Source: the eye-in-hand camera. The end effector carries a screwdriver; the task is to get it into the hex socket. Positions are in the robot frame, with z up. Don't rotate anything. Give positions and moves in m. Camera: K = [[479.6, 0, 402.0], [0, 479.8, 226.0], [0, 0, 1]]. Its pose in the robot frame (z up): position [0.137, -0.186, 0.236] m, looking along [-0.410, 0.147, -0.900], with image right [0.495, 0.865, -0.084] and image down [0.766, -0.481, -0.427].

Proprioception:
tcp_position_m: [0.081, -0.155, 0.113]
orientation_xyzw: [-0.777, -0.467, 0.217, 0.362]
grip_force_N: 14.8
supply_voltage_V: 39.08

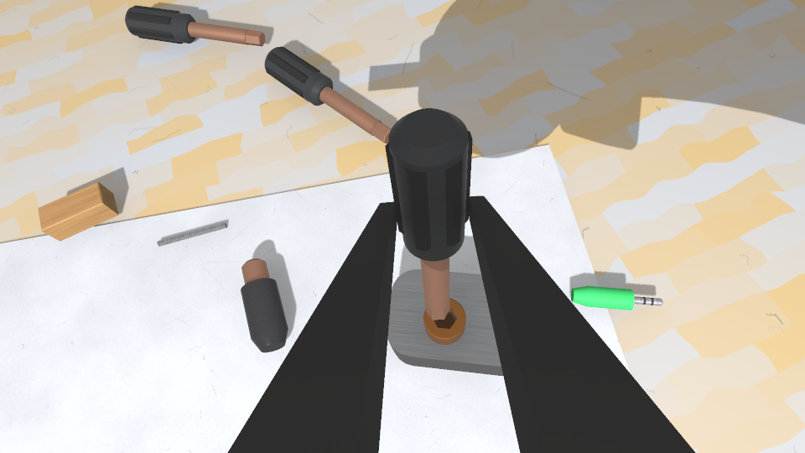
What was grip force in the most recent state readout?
14.8 N
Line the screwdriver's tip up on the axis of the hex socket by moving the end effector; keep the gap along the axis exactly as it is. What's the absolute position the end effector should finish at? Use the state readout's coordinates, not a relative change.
[0.083, -0.153, 0.113]
